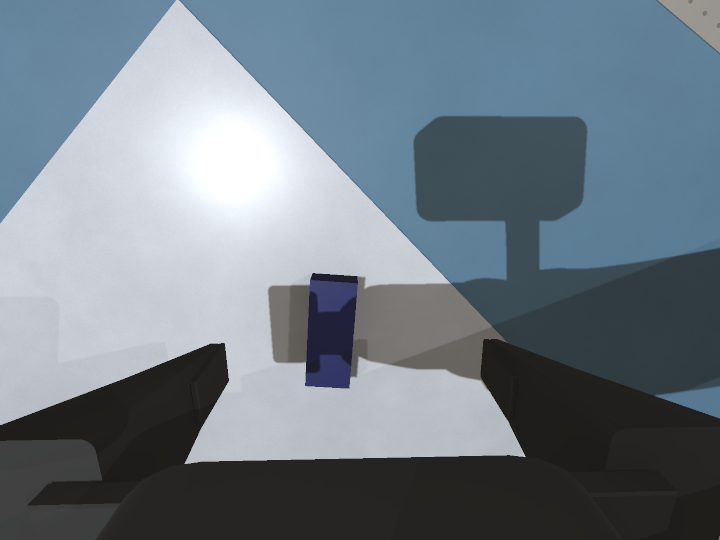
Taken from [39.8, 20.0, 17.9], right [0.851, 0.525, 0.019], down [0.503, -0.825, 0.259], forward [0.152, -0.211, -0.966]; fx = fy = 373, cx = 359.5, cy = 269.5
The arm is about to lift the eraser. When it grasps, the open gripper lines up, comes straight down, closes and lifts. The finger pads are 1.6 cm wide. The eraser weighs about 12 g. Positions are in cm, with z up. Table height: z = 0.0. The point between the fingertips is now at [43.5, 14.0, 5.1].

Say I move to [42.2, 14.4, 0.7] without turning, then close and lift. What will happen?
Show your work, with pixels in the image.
Open fingertips: [234, 298] and [433, 295]
Their height above the table: 0.7 cm
Way in: clear.
The fingers overlap it by 0.5 cm from their tips.
Width at the pads: 2.3 cm
Once gripped, the pads press on it head-on.
Weight: about 12 g
Center of mass: [331, 331], 1.9 cm horizontally from the middle of where it's gripped
The pads can hold that.
Answer: It's held firmly, and lifts cleanly.

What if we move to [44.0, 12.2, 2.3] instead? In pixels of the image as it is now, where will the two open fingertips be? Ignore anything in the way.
[236, 367] and [445, 363]

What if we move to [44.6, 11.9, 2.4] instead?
[245, 379] and [452, 376]

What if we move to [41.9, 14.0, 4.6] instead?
[193, 335] and [442, 331]
